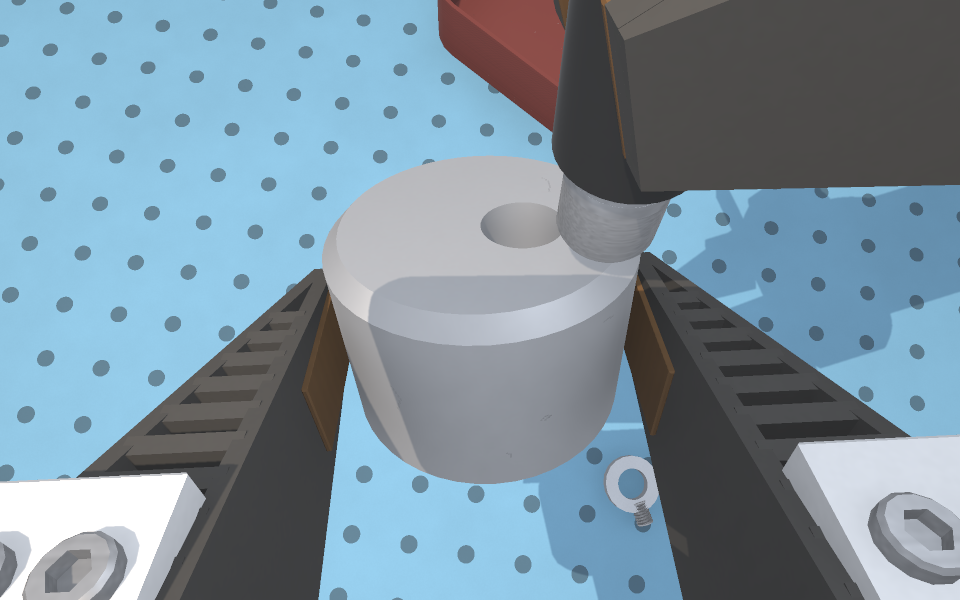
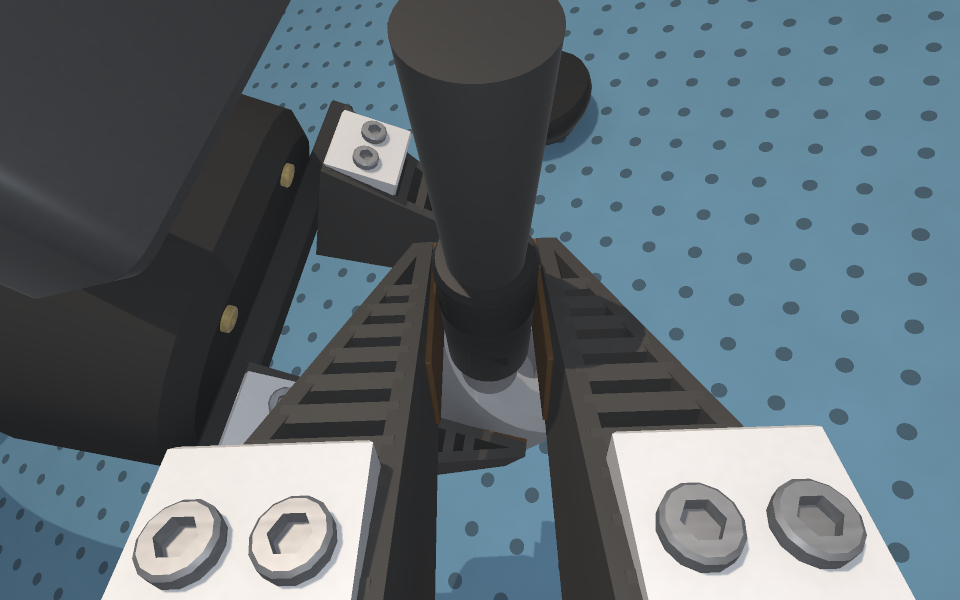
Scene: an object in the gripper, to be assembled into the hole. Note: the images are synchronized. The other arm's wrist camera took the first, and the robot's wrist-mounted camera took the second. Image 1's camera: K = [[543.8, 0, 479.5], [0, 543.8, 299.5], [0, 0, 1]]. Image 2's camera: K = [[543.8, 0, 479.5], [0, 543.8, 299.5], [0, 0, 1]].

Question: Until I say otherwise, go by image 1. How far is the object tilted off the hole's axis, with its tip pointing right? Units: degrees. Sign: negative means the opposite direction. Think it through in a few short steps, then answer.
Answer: Tip at (605, 224)
10 mm back along its center line: (623, 161)
If it were straight, that would be at (615, 140)
The difference has a component of 6.9 px right
At about 10.24 px/mm, that's 6.9 / 10.24 = 0.7 mm
Its rear end leans asin(0.7 / 10) = 4° that way, so its tip points left
Final answer: -4

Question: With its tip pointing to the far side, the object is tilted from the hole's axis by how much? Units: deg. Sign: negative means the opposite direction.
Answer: +20

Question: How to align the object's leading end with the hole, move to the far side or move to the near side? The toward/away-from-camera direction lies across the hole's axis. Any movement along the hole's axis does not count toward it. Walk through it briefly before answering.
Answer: Image 1: tip at (605, 224), hole at (522, 223)
Image 2: tip at (489, 367), hole at (531, 353)
Let g be the gap along the axis, d the offset away from image 1's camera, and s the offset to the right in image 1
s ≈ 10.2 mm
In image 1 it looks 0.0 mm out along the axis: 0.84 g + 0.54 d - 0.04 s = 0.0
In image 2 it looks -3.0 mm across the axis (down is positive): 0.87 d + 0.49 s = -3.0
Solving: g = 6.4 mm, d = -9.2 mm
Final answer: far side
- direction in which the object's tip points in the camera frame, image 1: [0.02, 0.49, 0.87]
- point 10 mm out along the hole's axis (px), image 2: (550, 337)
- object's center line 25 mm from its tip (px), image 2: (487, 311)
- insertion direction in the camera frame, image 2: [-0.31, 0.41, 0.86]
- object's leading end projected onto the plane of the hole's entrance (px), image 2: (479, 377)
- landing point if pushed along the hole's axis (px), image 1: (599, 268)
